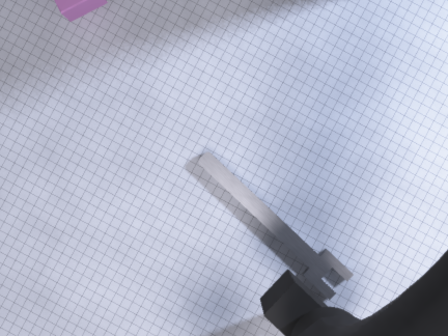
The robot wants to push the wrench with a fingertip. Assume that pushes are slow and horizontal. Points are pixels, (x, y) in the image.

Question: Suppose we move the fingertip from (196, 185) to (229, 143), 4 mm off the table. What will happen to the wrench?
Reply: It slides, and turns clockwise by about 20° (seen from above).
